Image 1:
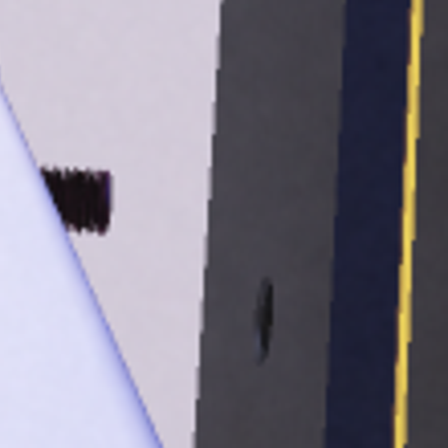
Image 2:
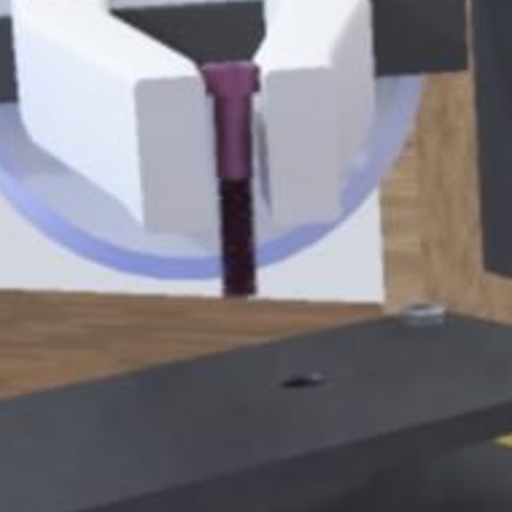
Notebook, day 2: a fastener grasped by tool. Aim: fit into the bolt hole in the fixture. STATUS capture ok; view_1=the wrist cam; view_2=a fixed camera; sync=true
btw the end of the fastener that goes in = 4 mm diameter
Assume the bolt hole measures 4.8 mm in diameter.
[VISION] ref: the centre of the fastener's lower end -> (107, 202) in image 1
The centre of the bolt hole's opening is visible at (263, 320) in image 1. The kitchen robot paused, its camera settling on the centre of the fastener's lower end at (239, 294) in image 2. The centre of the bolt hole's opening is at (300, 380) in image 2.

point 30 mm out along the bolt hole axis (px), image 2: (283, 89)
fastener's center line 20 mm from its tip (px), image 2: (231, 96)
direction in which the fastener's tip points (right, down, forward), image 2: [0.04, 0.99, 0.17]
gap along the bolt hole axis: 9.8 mm
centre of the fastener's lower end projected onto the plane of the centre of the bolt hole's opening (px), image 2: (245, 388)
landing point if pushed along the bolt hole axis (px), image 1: (274, 219)

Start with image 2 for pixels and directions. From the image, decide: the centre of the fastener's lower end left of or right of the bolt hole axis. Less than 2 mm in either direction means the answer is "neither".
left

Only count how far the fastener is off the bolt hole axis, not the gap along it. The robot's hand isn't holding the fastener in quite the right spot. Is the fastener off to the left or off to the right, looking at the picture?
It's off to the left.

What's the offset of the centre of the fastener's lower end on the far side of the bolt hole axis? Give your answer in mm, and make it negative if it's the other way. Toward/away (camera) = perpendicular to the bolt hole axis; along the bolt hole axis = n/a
-1.8

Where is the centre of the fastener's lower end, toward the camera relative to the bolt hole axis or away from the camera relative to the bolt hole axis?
toward
